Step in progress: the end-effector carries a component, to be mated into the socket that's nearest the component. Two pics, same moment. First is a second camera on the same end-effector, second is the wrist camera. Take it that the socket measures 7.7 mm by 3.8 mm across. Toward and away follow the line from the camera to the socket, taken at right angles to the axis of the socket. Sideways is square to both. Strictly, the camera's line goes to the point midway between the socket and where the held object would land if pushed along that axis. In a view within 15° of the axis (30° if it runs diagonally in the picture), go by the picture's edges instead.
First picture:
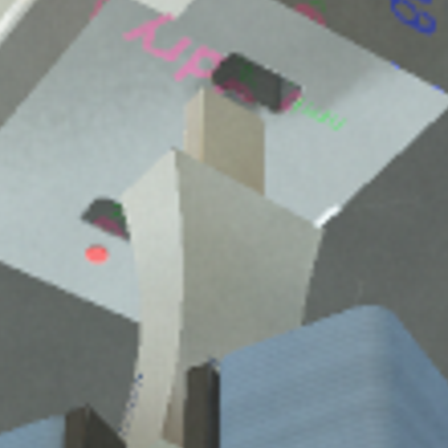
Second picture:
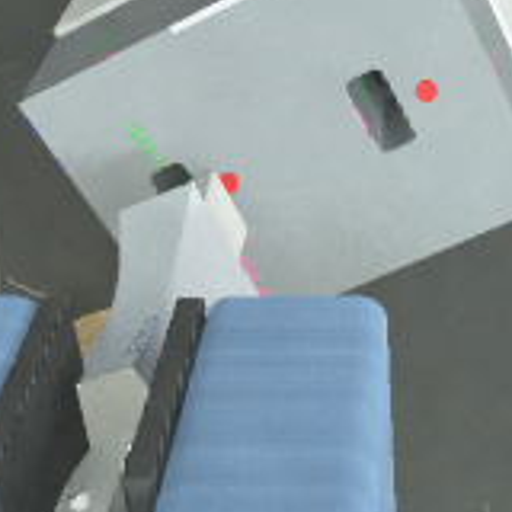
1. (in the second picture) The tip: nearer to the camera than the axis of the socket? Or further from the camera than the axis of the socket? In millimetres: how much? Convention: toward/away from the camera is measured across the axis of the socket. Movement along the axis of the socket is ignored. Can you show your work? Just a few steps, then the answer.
The second picture: tip at (218, 204), socket at (186, 202)
The first picture: tip at (224, 111), socket at (256, 84)
Let g be the gap along the axis, d the offset away from the second picture's camera, and s the offset to the right in the second picture
s ≈ 3.0 mm
In the second picture it looks -0.9 mm out along the axis: 0.5 g + 0.87 d - 0.02 s = -0.9
In the first picture it looks 2.3 mm out along the axis: 0.67 g - 0.73 d + 0.09 s = 2.3
Solving: g = 1.2 mm, d = -1.7 mm
Final answer: 1.7 mm nearer

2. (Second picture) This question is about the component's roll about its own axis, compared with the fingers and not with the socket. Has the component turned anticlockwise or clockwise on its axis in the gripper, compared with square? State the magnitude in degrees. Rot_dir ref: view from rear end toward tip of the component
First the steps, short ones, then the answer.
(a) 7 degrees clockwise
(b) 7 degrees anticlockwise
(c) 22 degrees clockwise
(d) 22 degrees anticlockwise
Across its tip, its midline runs from (205, 209) to (231, 199)
Square in the fingers, that would run from (204, 204) to (233, 204)
So it's rolled about 22° anticlockwise
Final answer: d

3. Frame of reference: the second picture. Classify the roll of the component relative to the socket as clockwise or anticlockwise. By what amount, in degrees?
3 degrees clockwise
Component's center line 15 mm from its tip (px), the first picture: (222, 240)
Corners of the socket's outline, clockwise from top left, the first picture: (232, 52), (305, 90), (280, 116), (207, 79)
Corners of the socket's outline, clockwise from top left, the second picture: (147, 177), (180, 161), (223, 226), (191, 241)
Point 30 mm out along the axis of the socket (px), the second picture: (126, 380)
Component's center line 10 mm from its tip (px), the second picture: (203, 257)
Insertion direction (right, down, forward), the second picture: [0.00, -0.65, 0.76]
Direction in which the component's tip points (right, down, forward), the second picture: [0.00, -0.65, 0.76]
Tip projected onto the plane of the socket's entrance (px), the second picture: (220, 198)
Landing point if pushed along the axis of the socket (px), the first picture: (224, 101)
